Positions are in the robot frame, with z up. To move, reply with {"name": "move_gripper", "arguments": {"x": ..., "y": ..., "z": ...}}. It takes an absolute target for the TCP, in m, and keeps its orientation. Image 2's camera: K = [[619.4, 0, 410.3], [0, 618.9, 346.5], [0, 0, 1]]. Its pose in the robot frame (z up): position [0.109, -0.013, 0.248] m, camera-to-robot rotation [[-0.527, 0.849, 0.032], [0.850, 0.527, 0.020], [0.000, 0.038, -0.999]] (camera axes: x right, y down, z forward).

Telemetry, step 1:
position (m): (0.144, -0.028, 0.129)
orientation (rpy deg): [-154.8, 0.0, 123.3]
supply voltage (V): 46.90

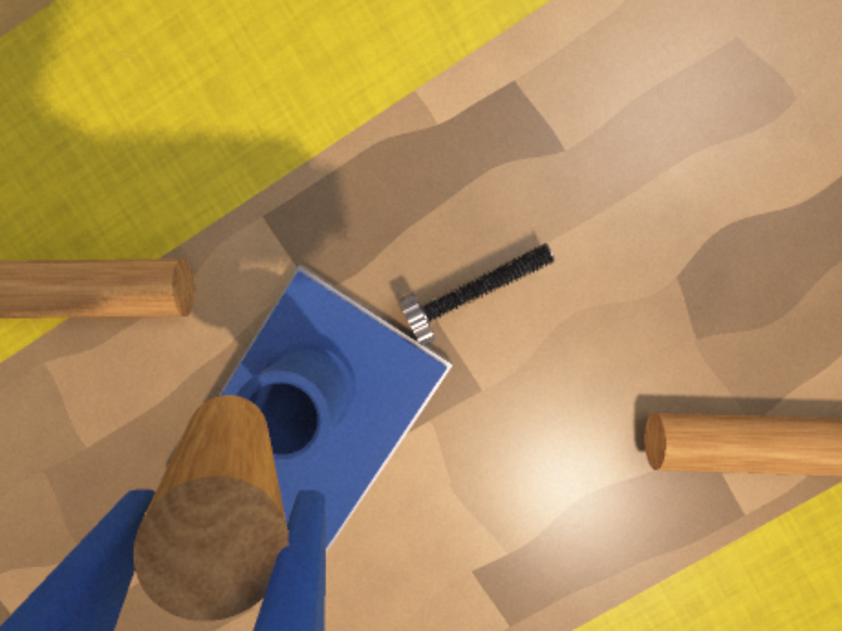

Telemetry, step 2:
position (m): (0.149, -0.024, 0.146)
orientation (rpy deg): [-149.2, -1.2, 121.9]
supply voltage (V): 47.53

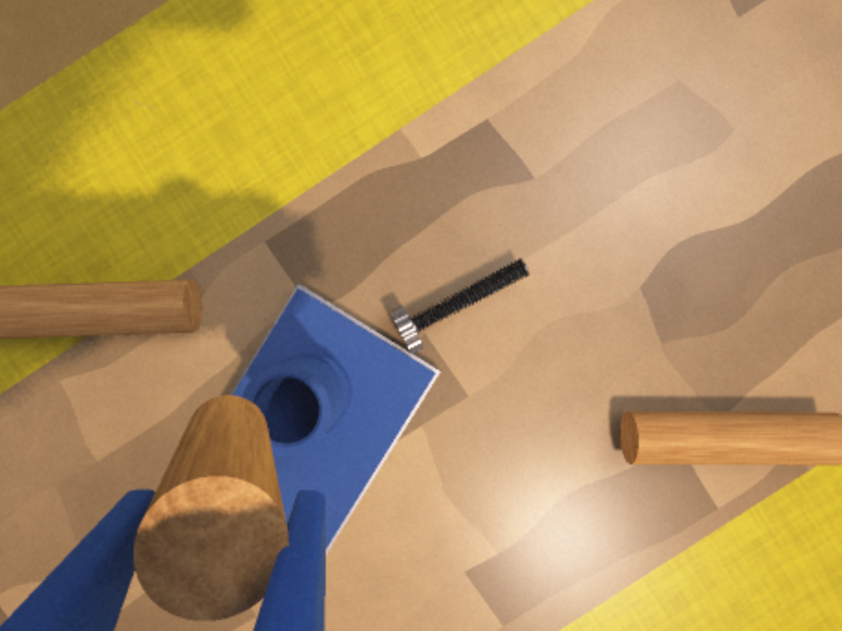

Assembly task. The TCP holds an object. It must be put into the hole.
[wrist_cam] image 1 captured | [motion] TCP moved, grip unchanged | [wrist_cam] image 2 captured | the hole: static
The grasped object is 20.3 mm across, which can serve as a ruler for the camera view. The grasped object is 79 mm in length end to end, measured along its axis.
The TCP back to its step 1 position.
{"name": "move_gripper", "arguments": {"x": 0.144, "y": -0.028, "z": 0.129}}
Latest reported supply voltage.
47.53 V
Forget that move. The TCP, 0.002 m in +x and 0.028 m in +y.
{"name": "move_gripper", "arguments": {"x": 0.151, "y": 0.004, "z": 0.146}}
